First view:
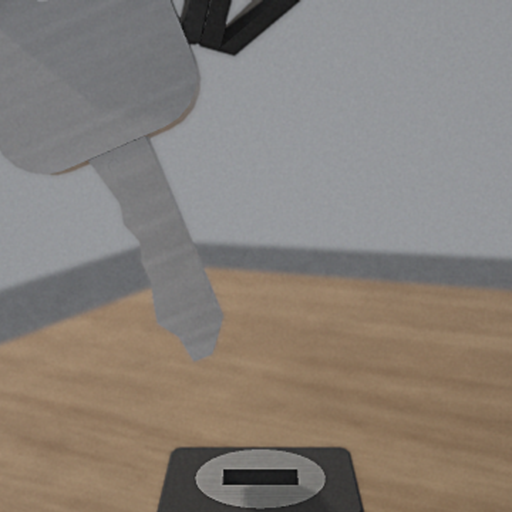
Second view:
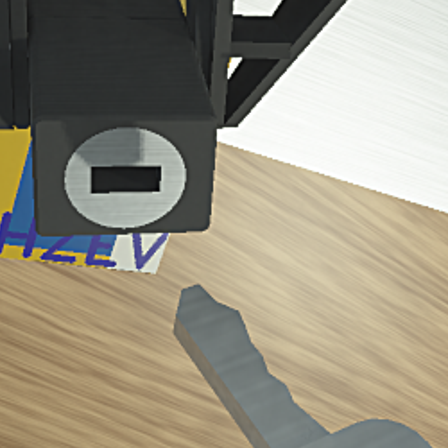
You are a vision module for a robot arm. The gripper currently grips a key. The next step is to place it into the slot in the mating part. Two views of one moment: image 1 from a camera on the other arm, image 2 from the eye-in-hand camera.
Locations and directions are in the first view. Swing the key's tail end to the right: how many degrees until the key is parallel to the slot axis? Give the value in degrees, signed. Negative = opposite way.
22
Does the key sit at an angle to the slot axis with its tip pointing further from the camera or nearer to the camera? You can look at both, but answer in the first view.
nearer
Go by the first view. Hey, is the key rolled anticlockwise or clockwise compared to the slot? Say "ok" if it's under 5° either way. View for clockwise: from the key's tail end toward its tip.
ok
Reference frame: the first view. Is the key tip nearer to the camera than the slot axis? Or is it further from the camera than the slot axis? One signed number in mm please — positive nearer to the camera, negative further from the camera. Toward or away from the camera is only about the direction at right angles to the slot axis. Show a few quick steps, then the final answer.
The first view: tip at (204, 356), slot at (260, 477)
The second view: tip at (188, 295), slot at (126, 179)
Let g be the gap along the axis, d the offset away from the first view's camera, and s the offset to the right in the first view
s ≈ -5.6 mm
In the first view it looks 12.5 mm out along the axis: 0.89 g + 0.45 d + 0.02 s = 12.5
In the second view it looks 13.2 mm out along the axis: 0.55 g + 0.83 d - 0.1 s = 13.2
Solving: g = 9.7 mm, d = 8.8 mm
Final answer: -8.8
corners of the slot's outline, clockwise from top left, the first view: (223, 469), (297, 469), (298, 485), (222, 485)
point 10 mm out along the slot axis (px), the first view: (260, 382)
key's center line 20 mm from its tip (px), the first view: (128, 176)
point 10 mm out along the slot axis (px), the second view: (134, 233)
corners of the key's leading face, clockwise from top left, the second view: (181, 289), (198, 283), (195, 301), (178, 306)
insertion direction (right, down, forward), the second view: [-0.24, -0.59, 0.77]
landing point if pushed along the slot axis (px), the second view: (177, 242)
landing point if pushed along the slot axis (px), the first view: (206, 441)
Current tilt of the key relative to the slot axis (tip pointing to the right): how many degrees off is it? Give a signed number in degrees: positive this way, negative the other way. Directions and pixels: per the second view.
-20
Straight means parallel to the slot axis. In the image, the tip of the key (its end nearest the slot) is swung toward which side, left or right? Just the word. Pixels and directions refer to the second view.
left
